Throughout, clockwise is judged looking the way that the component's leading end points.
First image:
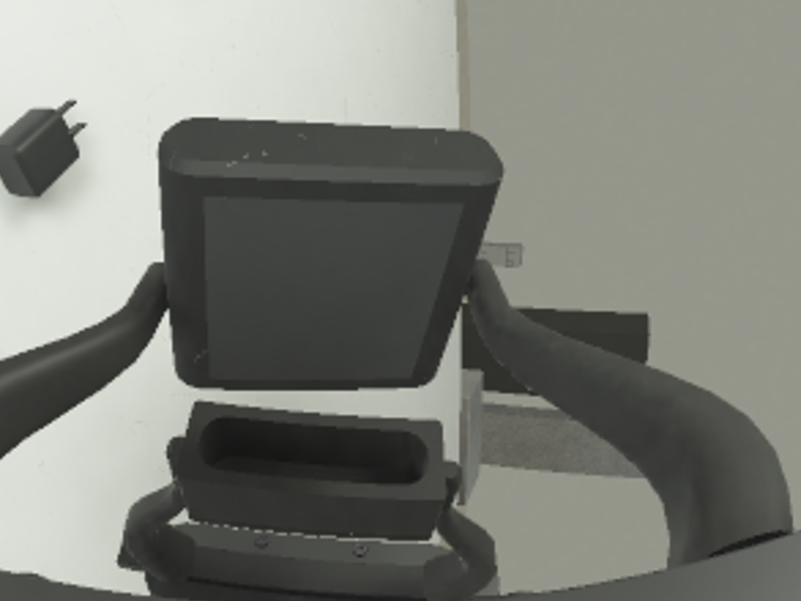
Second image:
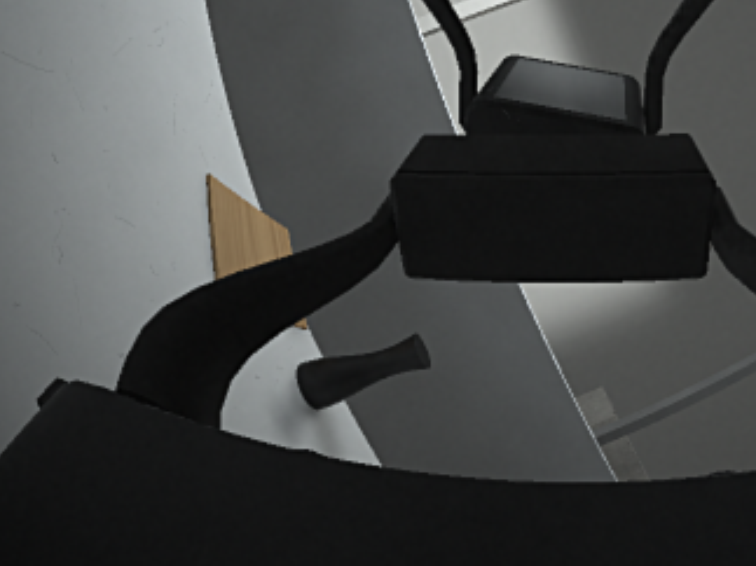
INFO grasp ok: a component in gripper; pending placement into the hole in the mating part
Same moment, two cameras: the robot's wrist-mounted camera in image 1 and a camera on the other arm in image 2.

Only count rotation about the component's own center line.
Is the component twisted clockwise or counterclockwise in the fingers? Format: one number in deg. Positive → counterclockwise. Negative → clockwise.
6
